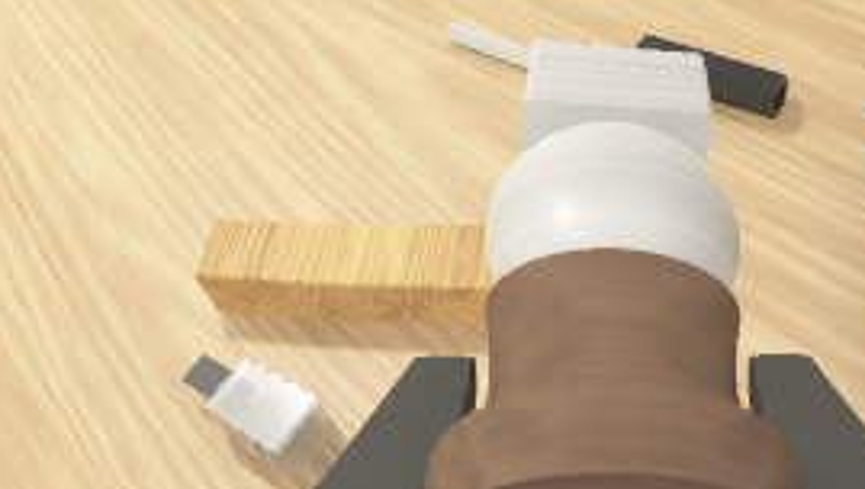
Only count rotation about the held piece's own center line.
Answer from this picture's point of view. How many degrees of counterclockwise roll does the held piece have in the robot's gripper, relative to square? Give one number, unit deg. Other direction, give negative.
-5
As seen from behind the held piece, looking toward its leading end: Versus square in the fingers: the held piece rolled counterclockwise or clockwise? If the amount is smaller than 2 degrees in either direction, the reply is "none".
clockwise
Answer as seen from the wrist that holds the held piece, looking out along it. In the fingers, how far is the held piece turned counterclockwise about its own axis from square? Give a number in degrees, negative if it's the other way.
-5
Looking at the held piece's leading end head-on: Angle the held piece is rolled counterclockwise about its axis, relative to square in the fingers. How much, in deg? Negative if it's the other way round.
5
